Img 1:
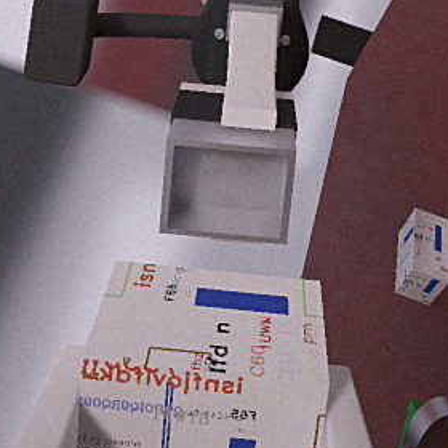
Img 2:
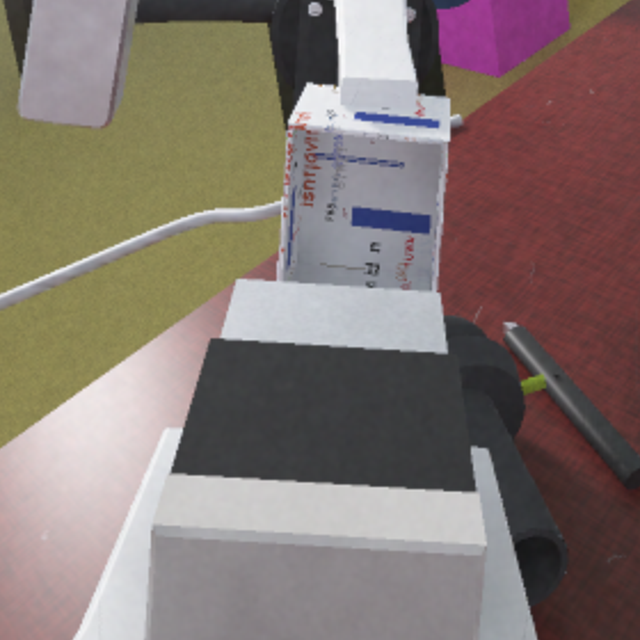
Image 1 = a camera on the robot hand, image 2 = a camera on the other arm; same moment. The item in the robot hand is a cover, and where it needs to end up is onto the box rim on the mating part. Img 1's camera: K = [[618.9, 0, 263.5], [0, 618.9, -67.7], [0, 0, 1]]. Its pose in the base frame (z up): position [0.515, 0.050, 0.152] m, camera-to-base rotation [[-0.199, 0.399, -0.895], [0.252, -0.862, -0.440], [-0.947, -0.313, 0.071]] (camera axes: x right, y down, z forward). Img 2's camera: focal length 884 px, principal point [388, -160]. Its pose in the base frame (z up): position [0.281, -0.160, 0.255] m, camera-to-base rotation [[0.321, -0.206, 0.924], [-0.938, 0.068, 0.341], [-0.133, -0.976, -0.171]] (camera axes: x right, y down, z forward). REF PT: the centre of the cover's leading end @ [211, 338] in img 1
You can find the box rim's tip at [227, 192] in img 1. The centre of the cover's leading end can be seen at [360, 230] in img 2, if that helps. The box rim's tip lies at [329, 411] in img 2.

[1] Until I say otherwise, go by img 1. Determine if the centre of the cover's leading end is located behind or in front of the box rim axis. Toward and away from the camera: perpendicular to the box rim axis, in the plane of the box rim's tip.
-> Behind

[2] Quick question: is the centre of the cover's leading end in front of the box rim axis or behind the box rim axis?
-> Behind

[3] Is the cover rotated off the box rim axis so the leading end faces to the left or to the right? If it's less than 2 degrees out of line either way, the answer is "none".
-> none

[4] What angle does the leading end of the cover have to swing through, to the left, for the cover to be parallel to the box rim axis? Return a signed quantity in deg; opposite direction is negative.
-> 0.9

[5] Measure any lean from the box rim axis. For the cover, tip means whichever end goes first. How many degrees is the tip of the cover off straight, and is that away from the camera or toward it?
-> 5.2°, toward the camera

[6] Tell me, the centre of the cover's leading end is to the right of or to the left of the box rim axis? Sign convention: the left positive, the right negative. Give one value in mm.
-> 0.1
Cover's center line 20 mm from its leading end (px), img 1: [200, 429]
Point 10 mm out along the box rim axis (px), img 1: [225, 210]
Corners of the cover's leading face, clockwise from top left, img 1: [116, 259], [319, 280], [302, 413], [108, 393]
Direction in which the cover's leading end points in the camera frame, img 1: [0.02, -0.19, 0.98]
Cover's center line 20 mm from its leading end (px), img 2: [370, 186]
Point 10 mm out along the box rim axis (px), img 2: [332, 367]
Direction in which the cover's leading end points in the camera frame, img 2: [-0.08, 0.07, -0.99]
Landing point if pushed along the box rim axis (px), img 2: [354, 412]
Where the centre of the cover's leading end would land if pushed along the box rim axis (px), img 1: [225, 203]
